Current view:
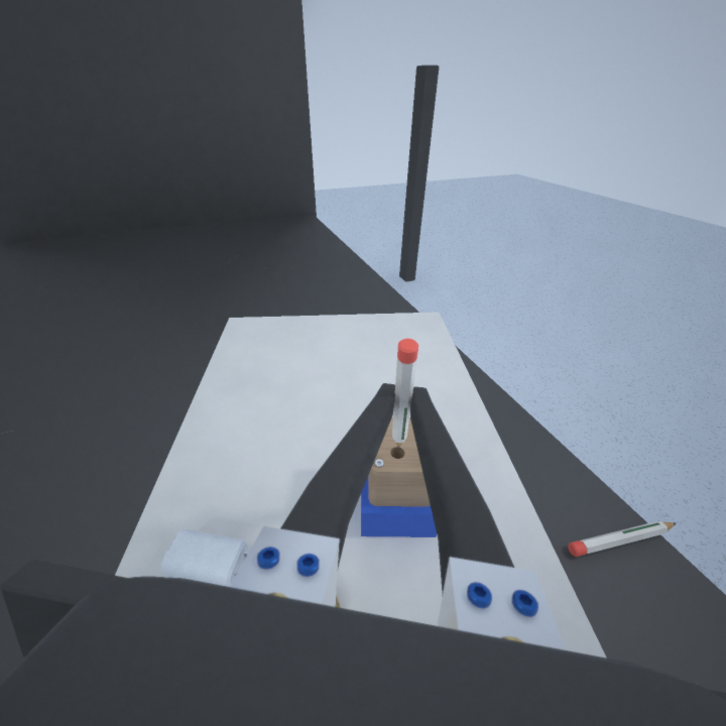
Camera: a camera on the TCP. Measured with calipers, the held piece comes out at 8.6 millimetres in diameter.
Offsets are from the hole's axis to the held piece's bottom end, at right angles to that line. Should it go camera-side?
No.
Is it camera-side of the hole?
Yes.
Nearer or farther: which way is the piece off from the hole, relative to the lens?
Nearer
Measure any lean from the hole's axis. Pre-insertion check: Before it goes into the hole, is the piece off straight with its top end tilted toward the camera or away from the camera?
Its top end is tilted 9° toward the camera.
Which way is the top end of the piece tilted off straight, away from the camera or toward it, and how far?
Toward the camera, 9 degrees
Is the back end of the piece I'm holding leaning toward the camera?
Yes.
